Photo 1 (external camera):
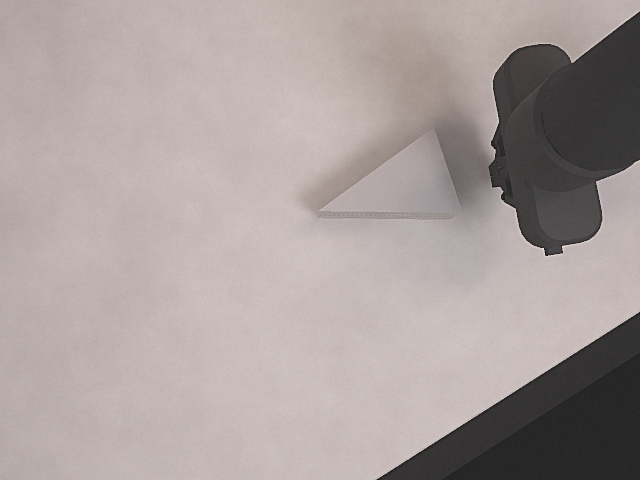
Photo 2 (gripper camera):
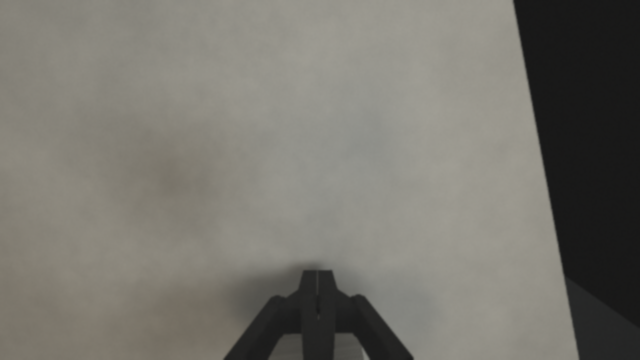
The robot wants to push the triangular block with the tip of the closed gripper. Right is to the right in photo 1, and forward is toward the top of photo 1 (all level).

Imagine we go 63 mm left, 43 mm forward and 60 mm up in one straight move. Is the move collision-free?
Yes.
